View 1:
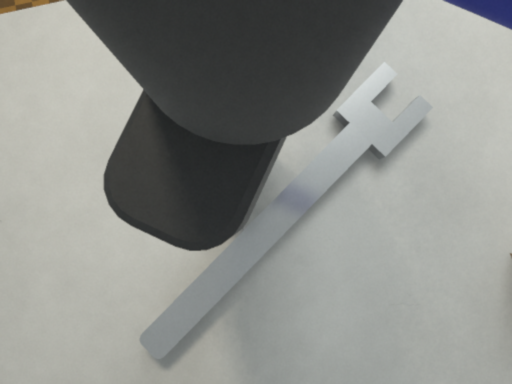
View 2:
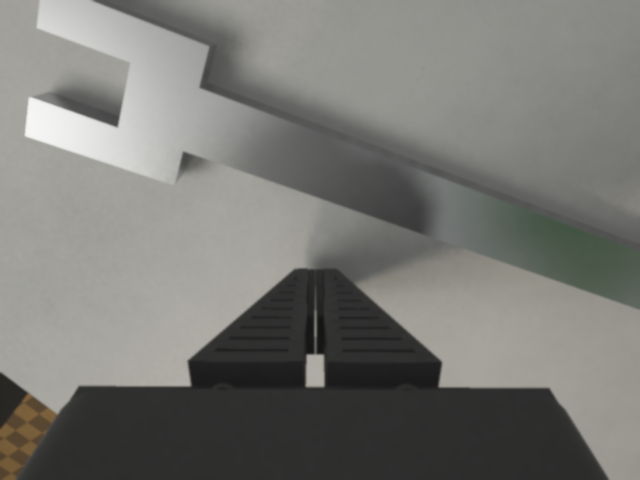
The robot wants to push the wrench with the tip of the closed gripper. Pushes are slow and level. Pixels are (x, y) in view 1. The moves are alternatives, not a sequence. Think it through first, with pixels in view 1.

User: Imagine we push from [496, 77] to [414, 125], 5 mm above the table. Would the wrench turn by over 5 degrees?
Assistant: Center of mass: [292, 202]
Looking along the push, its line passes 3 mm right of the center of mass.
That leaves almost no lever to turn it.
Answer: No.

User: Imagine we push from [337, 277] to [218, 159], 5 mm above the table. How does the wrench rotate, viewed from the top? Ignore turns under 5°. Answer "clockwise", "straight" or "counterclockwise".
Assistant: Center of mass: [292, 202]
Looking along the push, its line passes 12 mm left of the center of mass.
Pushing on the left turns it clockwise.
Answer: clockwise

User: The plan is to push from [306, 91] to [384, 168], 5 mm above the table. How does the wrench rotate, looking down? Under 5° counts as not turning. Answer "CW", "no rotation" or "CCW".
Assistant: Center of mass: [292, 202]
Looking along the push, its line passes 50 mm left of the center of mass.
Pushing on the left turns it clockwise.
Answer: CW

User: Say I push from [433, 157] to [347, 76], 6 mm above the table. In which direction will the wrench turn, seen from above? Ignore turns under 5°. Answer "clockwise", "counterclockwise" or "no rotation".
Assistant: Center of mass: [292, 202]
Looking along the push, its line passes 73 mm right of the center of mass.
Pushing on the right turns it counterclockwise.
Answer: counterclockwise

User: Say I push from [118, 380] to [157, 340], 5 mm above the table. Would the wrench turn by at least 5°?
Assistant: Center of mass: [292, 202]
The line of the push goes through the center of mass.
That leaves almost no lever to turn it.
Answer: No
